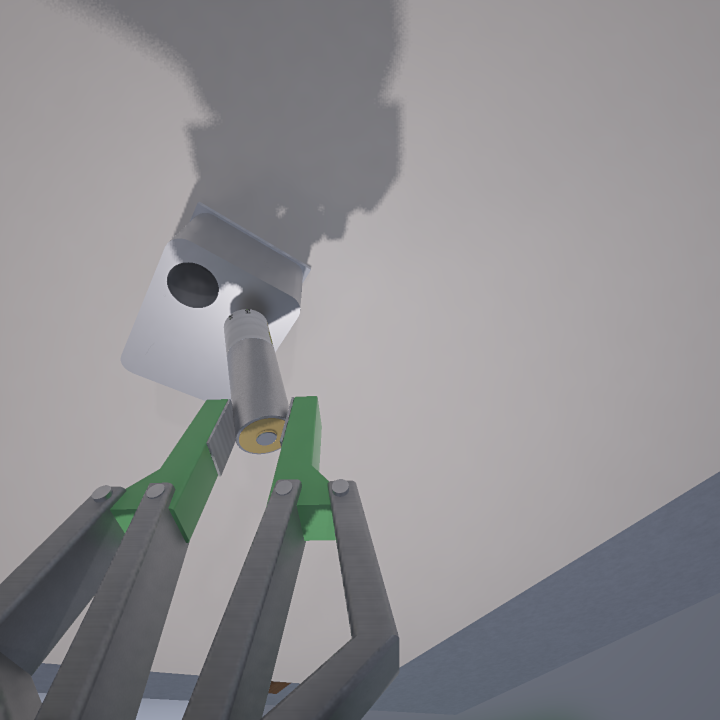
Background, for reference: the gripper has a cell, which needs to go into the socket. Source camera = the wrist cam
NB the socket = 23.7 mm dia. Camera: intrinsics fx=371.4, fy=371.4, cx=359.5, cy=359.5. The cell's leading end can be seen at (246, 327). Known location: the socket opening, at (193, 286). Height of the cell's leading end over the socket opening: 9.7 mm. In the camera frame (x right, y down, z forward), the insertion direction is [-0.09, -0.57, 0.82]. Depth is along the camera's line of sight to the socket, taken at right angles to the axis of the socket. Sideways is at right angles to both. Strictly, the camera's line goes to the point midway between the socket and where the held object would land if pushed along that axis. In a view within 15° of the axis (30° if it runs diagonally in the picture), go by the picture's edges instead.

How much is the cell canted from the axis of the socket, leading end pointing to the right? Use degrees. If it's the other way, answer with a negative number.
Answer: -15

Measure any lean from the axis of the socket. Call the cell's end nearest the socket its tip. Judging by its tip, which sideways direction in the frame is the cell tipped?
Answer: Left

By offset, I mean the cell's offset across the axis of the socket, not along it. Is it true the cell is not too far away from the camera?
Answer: No
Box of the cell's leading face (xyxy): [223, 308, 267, 344]
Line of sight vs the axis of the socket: 29°
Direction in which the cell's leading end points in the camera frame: [-0.32, -0.63, 0.71]
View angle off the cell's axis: 35°
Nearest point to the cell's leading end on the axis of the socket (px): (187, 294)
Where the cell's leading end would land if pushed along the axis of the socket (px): (249, 317)
